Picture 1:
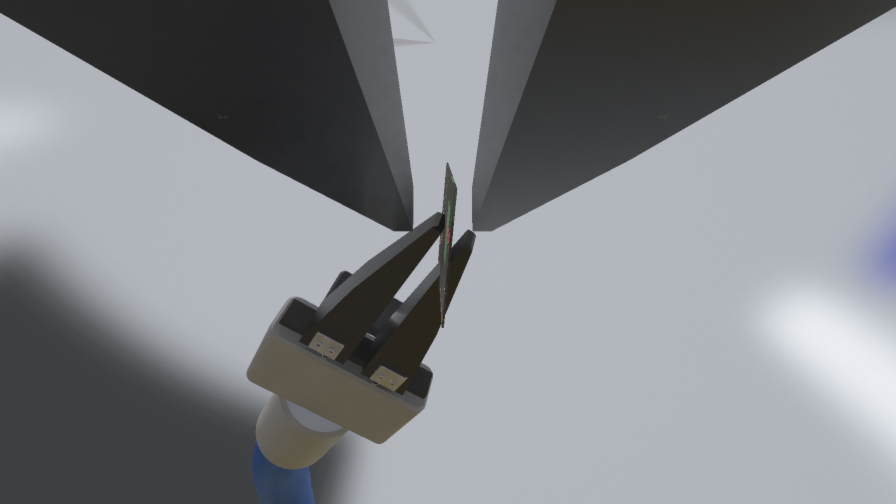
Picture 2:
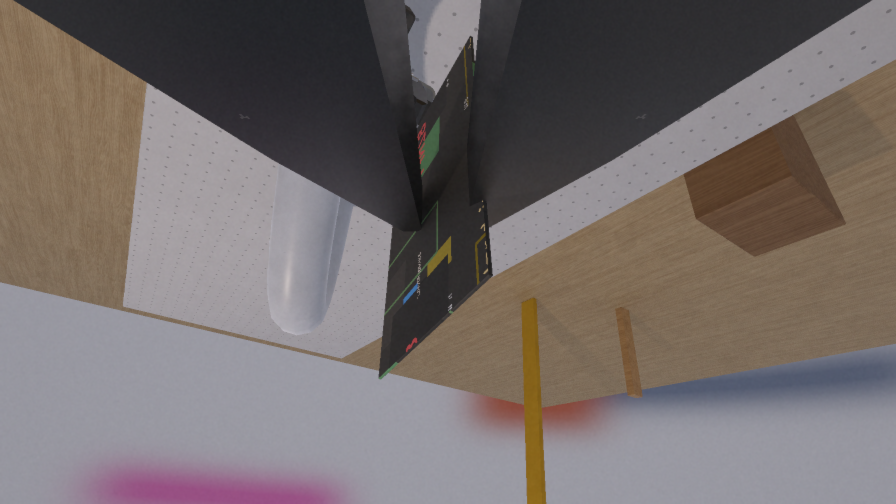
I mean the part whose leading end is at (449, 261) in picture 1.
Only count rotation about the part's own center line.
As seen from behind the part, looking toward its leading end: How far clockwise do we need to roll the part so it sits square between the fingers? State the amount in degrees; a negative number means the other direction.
-28

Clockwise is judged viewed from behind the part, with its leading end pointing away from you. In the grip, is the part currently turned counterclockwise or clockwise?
clockwise

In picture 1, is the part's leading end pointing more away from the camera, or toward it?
toward

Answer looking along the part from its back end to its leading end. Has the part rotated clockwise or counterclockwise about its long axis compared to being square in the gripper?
clockwise
